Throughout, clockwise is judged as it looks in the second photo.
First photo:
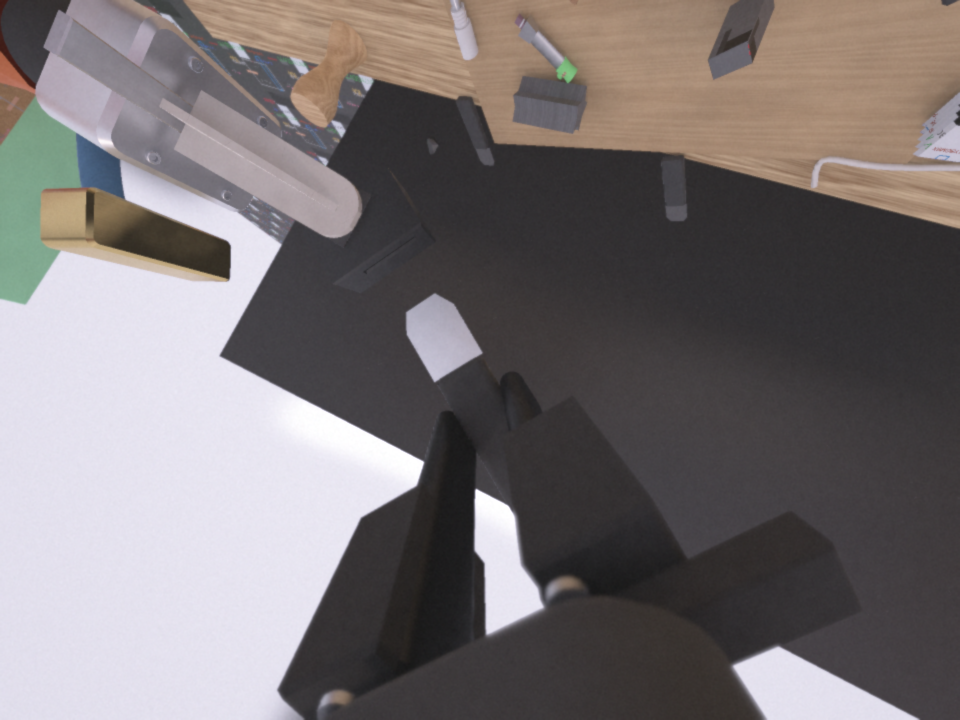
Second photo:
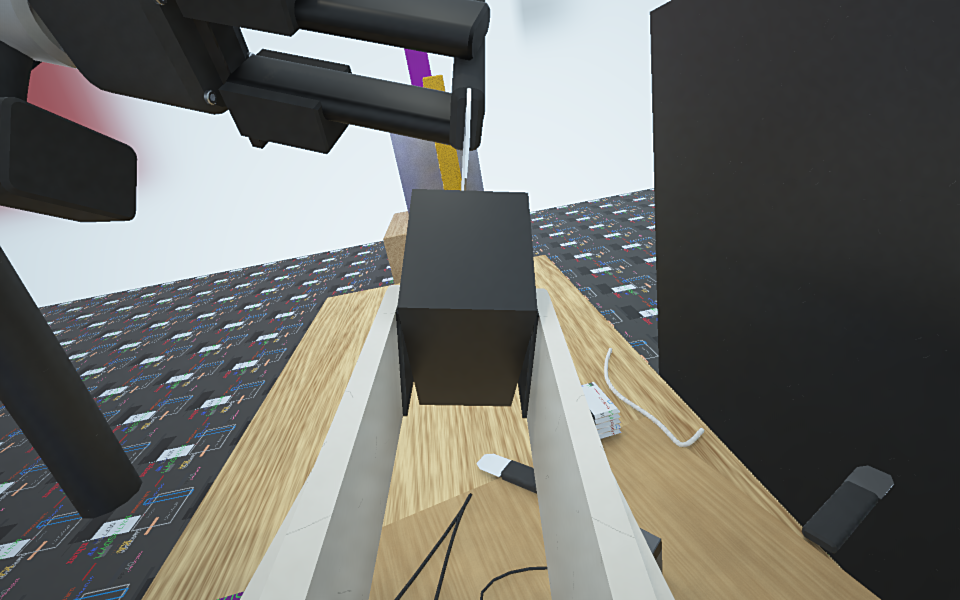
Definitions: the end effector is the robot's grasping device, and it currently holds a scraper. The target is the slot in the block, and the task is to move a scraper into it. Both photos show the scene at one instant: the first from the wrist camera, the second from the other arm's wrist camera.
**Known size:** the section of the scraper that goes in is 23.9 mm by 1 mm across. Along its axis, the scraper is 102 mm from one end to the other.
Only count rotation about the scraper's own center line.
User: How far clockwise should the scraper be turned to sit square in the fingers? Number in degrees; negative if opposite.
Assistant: -3

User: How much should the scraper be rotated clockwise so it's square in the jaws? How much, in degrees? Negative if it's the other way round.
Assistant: -3
